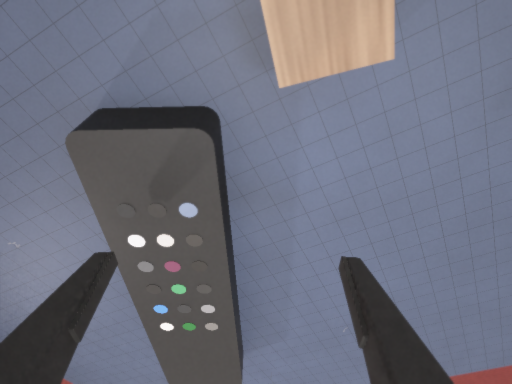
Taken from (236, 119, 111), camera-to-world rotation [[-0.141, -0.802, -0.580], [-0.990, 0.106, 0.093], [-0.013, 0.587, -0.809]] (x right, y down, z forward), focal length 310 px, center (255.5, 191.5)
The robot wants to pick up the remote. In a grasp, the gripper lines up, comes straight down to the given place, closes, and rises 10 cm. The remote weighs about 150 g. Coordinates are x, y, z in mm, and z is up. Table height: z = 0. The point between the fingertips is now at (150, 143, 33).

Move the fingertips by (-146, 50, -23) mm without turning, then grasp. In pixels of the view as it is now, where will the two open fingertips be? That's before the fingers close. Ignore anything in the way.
(143, 377) and (259, 379)

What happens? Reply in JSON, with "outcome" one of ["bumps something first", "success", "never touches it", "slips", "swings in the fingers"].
{"outcome": "never touches it"}

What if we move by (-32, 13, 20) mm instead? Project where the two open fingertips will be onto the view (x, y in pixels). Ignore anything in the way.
(97, 357) and (314, 361)

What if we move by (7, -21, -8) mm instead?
(171, 224) and (393, 229)
